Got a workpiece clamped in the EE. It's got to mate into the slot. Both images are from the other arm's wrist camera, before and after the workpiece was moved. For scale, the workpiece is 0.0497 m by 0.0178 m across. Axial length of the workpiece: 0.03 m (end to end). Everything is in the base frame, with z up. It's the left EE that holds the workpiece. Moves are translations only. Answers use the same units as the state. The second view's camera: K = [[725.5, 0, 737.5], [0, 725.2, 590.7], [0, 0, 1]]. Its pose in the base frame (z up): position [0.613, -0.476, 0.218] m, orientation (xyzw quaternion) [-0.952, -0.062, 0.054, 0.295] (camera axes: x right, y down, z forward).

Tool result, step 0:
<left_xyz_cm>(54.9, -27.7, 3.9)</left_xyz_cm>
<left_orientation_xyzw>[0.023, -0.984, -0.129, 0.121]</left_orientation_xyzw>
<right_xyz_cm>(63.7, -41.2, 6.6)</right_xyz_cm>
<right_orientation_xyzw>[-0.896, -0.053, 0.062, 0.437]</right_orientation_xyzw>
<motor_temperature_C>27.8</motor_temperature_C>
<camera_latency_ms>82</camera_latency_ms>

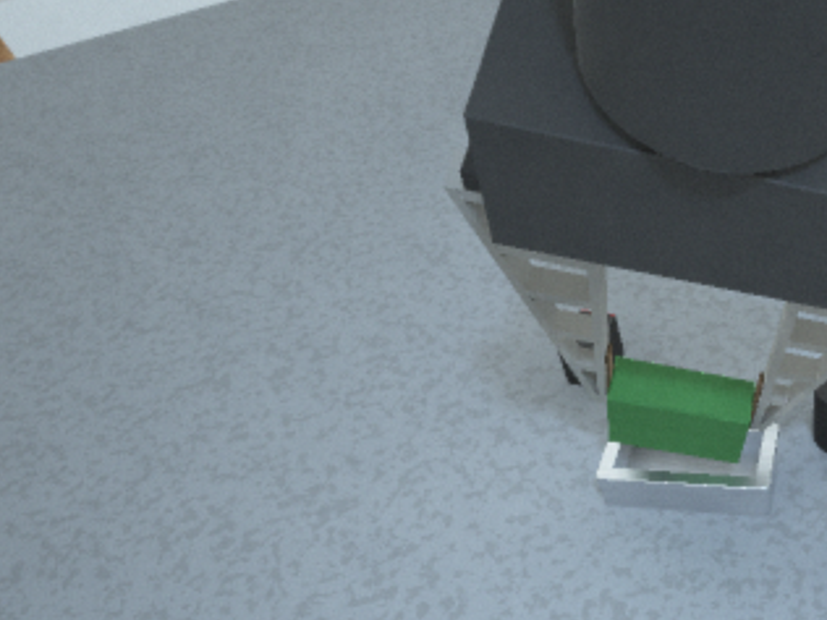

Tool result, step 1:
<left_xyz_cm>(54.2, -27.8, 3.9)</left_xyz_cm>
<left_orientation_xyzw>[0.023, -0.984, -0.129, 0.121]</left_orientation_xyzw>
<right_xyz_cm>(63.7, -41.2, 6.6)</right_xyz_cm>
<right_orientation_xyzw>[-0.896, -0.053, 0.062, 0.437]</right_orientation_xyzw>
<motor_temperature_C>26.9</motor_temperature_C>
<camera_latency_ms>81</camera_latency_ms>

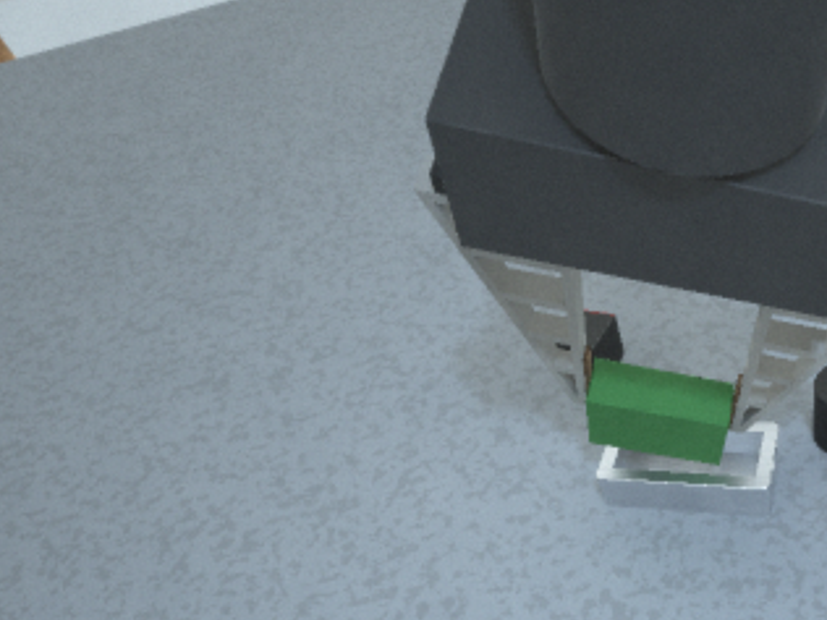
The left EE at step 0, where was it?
(54.9, -27.7, 3.9)
